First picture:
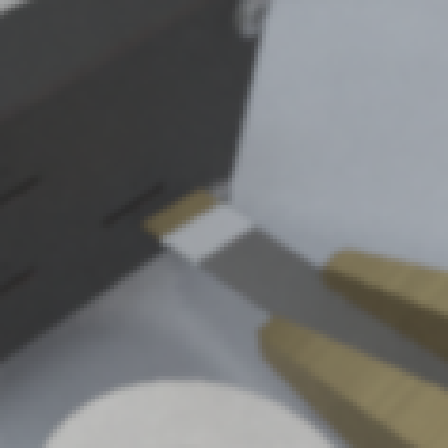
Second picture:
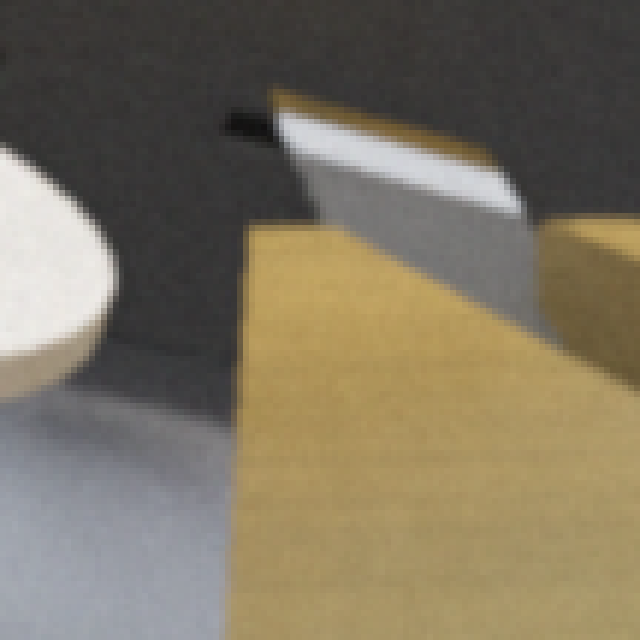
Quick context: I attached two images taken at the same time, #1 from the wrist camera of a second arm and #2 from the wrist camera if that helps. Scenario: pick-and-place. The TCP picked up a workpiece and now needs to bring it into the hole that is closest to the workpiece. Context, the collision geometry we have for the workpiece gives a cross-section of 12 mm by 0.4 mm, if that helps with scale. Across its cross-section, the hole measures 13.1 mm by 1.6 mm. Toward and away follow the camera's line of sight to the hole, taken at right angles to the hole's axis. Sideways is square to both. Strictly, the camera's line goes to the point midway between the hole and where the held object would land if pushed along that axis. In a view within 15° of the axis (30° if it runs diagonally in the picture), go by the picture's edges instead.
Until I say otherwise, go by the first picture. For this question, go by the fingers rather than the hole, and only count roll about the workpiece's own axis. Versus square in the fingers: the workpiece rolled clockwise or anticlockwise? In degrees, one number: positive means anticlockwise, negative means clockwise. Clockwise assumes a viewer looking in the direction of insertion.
-18
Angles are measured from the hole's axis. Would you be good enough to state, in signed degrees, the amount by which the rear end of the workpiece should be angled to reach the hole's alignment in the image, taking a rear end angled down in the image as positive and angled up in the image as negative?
-2°
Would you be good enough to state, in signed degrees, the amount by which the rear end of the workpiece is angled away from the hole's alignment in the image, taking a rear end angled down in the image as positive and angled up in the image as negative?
+2°
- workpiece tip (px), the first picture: (171, 207)
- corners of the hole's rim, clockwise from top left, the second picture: (231, 112), (456, 168), (448, 194), (223, 138)
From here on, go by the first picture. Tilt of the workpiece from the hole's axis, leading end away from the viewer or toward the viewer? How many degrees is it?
away, 1°
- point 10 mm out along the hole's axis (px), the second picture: (375, 214)
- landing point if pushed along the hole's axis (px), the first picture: (134, 184)
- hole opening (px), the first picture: (134, 206)
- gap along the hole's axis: 7 mm
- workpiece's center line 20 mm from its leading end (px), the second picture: (445, 256)
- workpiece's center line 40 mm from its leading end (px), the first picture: (405, 365)
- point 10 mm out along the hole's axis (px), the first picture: (187, 239)
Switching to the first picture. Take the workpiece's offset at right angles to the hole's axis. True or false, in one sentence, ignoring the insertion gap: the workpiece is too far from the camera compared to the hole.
False, it is not too far from the camera.
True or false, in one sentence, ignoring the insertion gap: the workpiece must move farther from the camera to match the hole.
True, it must move farther from the camera.
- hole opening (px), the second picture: (340, 153)
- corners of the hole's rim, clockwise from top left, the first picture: (103, 222), (165, 181), (164, 190), (102, 231)
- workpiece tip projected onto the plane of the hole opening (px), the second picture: (352, 84)
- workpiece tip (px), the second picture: (376, 123)
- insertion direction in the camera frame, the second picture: [0.00, -0.26, 0.97]
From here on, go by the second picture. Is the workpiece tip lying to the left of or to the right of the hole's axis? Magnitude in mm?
right, 3 mm
